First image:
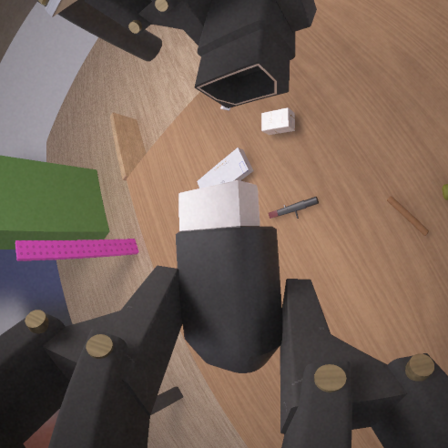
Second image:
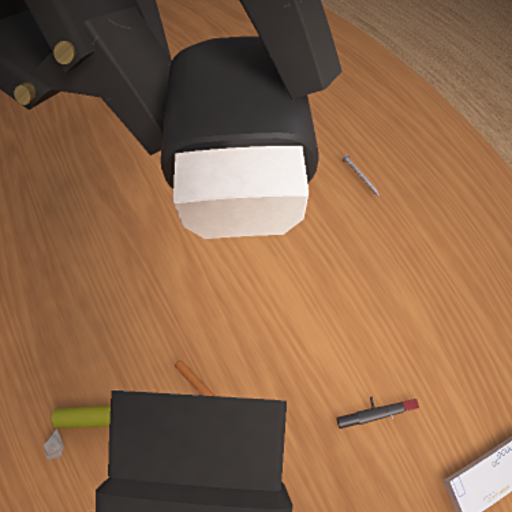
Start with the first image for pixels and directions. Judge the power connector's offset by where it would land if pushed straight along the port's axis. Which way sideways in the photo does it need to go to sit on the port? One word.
right

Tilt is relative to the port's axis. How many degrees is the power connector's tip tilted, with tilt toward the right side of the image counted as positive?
-8°

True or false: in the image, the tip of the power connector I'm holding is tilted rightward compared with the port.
False

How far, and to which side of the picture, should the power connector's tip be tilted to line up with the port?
8° to the right

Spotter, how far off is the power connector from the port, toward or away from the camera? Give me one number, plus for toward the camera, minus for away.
-3.0 mm

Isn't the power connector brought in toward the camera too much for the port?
No
